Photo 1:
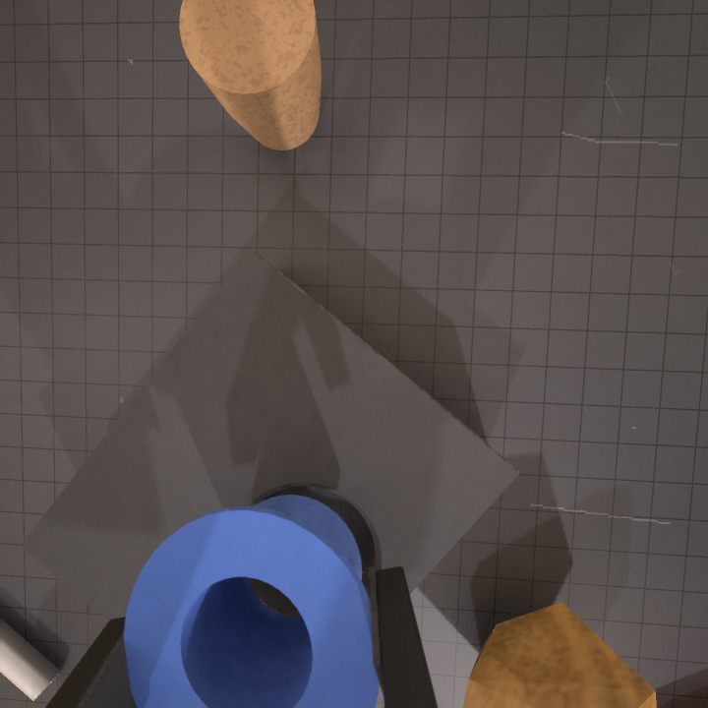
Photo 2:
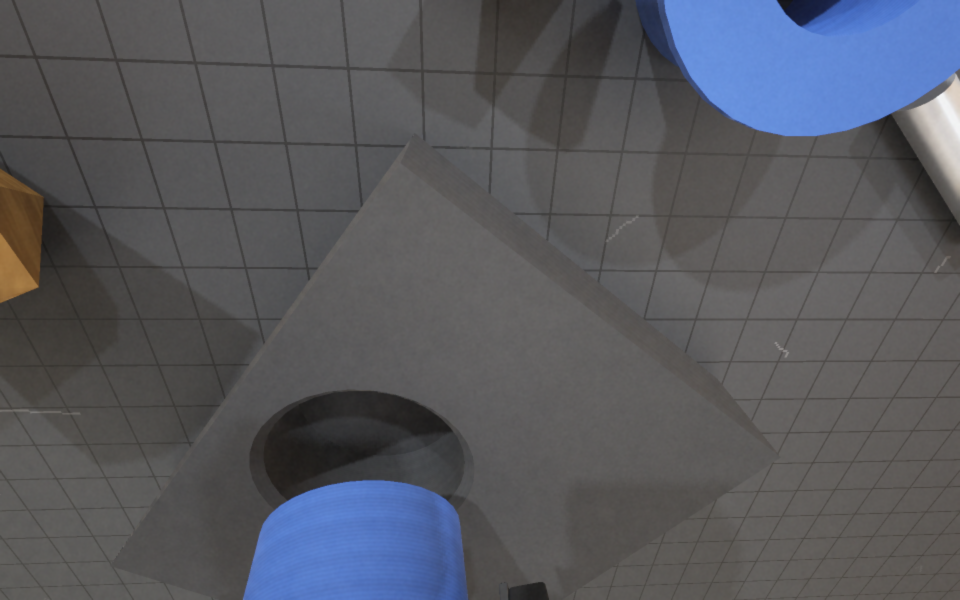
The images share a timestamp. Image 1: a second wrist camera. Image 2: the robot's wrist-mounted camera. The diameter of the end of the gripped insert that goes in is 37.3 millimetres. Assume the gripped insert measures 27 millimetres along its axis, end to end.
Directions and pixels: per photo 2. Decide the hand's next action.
Tilt the gripped insert's rear end 7° to the left and 5° nearer to the camera, pivoting on its leading end. Move the gripped insert 2.2 mm to the left and 4.4 mm nearer to the camera. Then slide it straight in.
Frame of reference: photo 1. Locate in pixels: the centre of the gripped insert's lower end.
(292, 566)
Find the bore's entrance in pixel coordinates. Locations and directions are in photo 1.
(304, 557)
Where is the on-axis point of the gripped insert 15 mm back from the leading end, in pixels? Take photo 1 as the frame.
(270, 604)
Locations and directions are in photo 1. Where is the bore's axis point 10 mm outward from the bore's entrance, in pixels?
(297, 582)
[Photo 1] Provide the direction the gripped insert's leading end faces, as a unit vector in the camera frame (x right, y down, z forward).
[0.14, 0.06, 0.99]
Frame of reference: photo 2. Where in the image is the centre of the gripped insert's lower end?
(364, 536)
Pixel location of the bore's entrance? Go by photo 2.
(364, 474)
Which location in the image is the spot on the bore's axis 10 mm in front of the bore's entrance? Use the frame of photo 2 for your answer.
(355, 518)
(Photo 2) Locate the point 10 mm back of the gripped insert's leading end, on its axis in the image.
(360, 594)
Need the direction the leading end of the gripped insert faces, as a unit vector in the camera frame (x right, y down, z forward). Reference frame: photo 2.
[-0.14, -0.58, 0.80]
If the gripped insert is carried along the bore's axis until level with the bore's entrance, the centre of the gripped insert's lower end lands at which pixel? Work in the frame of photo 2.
(372, 489)
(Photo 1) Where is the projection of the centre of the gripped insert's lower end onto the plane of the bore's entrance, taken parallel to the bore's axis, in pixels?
(301, 541)
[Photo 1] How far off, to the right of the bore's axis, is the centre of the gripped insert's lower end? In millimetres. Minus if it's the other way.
-2.5
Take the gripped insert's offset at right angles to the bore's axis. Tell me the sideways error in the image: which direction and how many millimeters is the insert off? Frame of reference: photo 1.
Left, 2.5 mm
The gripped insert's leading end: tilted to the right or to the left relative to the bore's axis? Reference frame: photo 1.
right
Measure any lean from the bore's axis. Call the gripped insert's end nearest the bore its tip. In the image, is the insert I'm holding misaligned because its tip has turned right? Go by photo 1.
Yes
